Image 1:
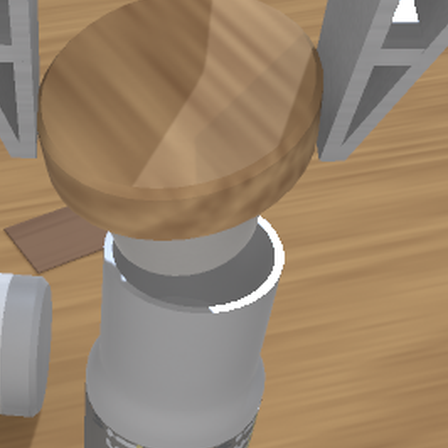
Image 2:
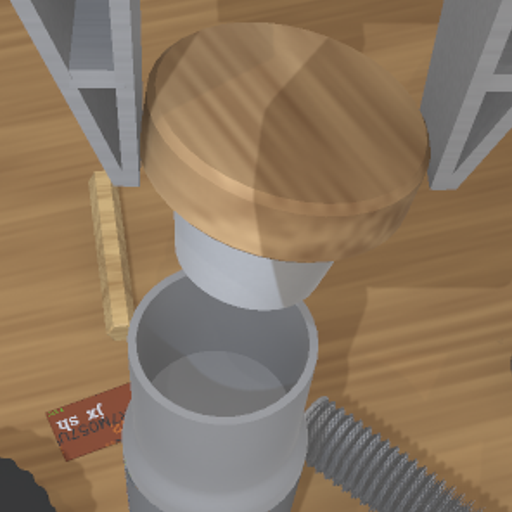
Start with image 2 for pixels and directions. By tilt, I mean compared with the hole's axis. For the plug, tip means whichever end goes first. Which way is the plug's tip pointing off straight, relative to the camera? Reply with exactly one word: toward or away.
toward

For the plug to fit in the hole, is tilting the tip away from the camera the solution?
Yes

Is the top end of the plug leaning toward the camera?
No

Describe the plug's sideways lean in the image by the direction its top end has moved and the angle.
Right, 9°

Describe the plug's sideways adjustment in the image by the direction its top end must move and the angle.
Left, 9°

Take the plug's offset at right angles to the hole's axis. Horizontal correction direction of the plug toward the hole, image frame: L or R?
L

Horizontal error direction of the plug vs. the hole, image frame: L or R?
R

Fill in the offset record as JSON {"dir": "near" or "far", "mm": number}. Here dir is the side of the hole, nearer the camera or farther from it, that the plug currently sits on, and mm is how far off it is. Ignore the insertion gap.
{"dir": "far", "mm": 7.3}
